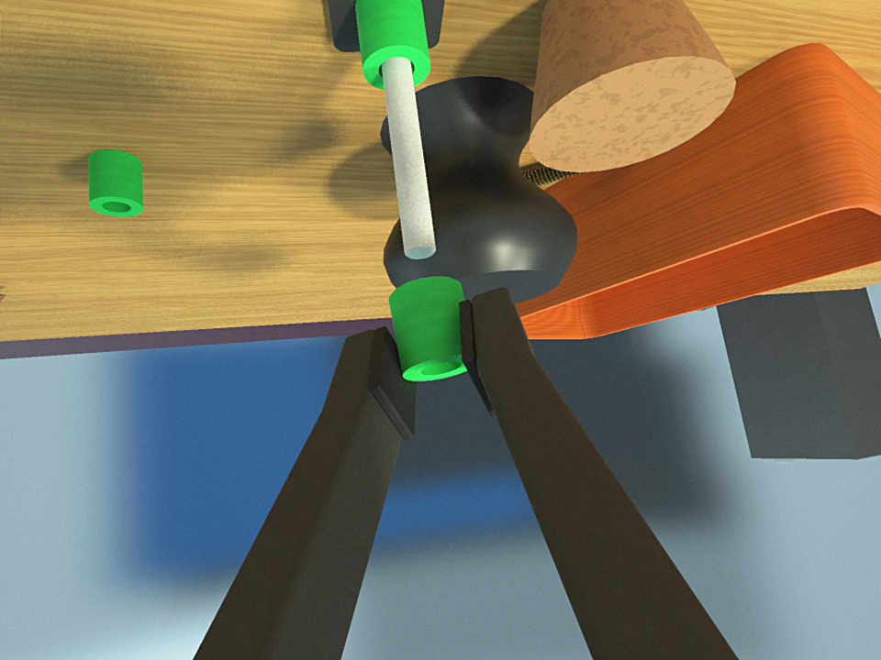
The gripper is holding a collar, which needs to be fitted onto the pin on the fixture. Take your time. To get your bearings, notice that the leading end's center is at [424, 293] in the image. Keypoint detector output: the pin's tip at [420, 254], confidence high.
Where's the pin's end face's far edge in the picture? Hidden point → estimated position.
[421, 258]
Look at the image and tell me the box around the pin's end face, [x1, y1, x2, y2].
[408, 250, 433, 259]
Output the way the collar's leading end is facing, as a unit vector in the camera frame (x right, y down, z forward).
[-0.20, -0.92, 0.33]
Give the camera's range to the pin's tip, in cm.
11.6 cm
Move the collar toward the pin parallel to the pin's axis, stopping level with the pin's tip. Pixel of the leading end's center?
[419, 254]
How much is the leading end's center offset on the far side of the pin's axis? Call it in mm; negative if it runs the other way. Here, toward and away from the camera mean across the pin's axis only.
-1
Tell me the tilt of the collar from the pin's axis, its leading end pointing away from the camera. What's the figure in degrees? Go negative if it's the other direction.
8.8
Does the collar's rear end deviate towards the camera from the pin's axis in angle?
yes
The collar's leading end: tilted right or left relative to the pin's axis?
left
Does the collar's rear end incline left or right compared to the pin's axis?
right
